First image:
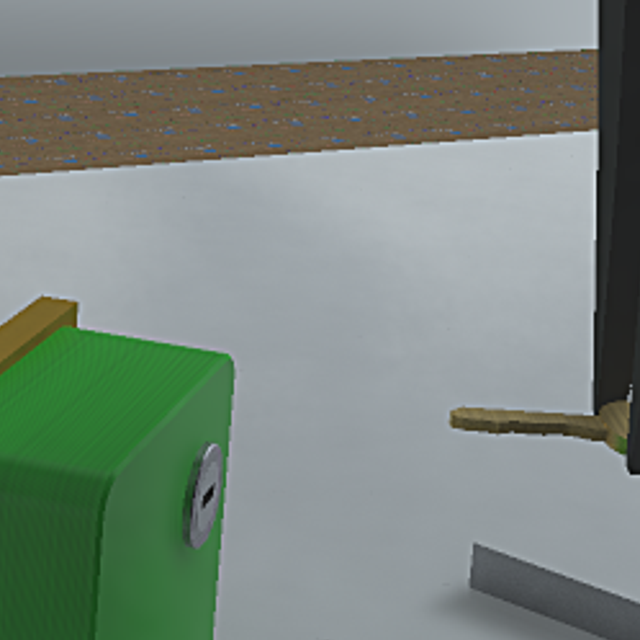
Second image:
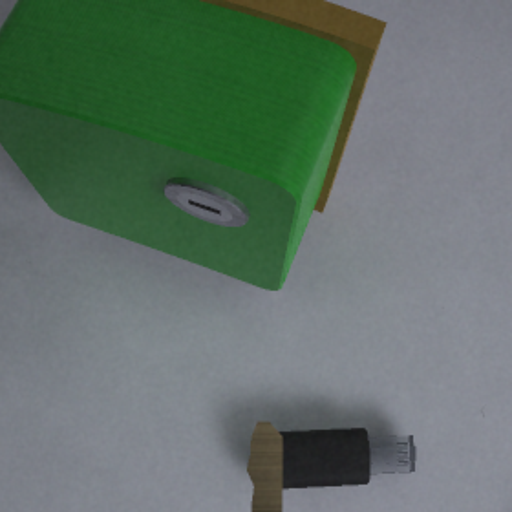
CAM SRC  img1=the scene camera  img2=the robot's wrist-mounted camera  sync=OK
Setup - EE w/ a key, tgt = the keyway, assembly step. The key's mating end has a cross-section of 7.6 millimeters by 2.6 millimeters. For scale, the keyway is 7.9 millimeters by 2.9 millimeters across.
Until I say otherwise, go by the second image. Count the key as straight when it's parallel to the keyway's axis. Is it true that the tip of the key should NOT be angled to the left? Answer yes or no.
yes
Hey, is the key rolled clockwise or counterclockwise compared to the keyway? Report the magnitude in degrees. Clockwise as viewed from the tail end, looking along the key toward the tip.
counterclockwise, 1.3°
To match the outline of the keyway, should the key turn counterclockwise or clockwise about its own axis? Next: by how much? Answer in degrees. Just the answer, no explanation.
clockwise, 1.3°
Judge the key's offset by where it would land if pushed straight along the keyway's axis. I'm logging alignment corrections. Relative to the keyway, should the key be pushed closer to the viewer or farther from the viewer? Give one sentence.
It should be pushed farther from the viewer.
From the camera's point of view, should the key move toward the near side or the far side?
Toward the far side.
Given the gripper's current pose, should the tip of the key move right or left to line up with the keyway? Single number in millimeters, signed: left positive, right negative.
+28.4
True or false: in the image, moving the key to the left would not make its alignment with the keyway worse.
True
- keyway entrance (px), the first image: (207, 496)
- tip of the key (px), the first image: (450, 419)
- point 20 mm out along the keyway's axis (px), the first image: (306, 514)
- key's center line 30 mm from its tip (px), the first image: (593, 428)
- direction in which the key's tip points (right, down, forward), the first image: [-0.99, -0.08, -0.15]
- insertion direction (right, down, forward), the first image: [-0.97, -0.14, 0.22]
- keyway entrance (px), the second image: (204, 207)
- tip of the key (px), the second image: (263, 421)
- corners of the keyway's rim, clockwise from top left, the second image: (187, 199), (220, 210), (221, 214), (188, 203)
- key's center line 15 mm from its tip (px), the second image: (263, 497)
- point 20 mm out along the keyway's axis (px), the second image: (170, 286)
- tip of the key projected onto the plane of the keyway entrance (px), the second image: (335, 234)
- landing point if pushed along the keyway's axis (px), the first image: (255, 385)
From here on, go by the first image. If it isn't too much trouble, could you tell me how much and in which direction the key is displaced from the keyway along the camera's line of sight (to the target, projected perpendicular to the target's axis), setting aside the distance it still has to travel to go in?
22.8 mm away from the camera
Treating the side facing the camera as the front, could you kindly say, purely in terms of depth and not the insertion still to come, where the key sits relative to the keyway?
Behind it
